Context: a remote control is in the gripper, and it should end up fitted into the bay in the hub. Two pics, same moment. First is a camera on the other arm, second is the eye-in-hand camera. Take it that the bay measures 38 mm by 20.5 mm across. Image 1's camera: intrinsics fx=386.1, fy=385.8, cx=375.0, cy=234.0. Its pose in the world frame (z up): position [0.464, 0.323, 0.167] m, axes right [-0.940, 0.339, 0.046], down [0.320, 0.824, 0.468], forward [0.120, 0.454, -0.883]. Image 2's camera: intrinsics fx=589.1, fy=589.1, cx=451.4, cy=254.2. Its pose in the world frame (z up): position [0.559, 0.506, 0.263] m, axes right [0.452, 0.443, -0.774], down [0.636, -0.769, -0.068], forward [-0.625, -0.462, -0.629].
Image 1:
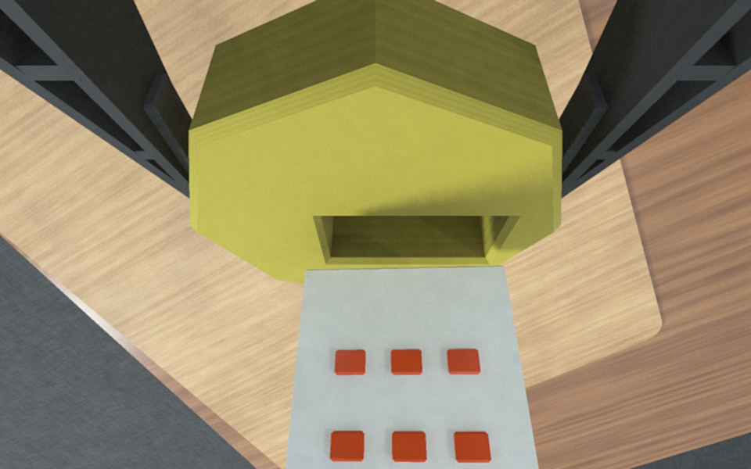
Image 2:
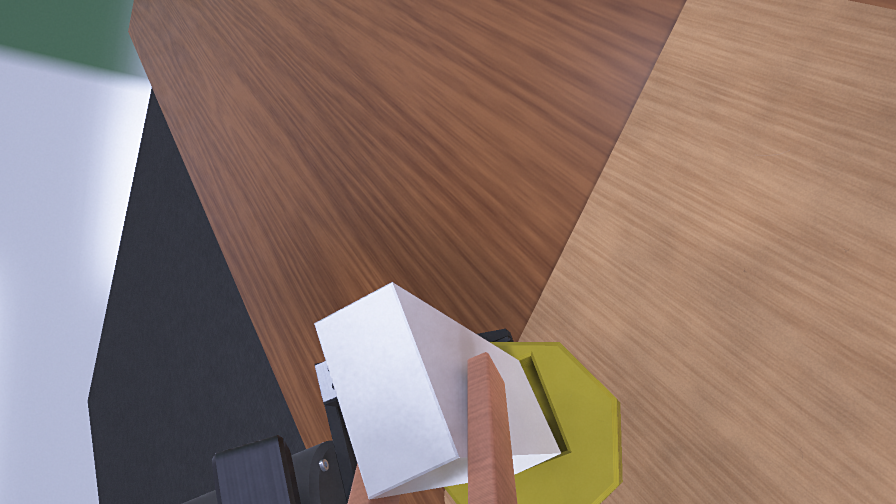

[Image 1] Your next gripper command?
Turn the remote control 4 degrees clockwise, as seen from its rear end. Move the remote control 2.2 mm right and 1.4 mm away from the camera. Then push it straight in.

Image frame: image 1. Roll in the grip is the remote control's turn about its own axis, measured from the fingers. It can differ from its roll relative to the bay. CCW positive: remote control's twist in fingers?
+4°
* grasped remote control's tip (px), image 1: (403, 285)
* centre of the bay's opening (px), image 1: (411, 243)
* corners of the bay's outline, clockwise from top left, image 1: (319, 219), (512, 219), (486, 262), (330, 262)
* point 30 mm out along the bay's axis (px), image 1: (419, 387)
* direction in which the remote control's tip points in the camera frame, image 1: [0.01, -0.88, 0.48]
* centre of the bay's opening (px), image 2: (523, 410)
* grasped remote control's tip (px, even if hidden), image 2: (516, 416)
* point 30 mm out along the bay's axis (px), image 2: (504, 405)
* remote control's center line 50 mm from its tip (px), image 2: (479, 407)
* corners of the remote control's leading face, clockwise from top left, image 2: (477, 382), (518, 362), (559, 452), (515, 473)
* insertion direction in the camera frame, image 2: [0.33, 0.30, 0.90]
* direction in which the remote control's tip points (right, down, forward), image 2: [0.32, 0.30, 0.90]
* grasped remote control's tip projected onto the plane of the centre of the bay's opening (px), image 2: (522, 417)
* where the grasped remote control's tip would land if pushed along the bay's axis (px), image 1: (401, 240)
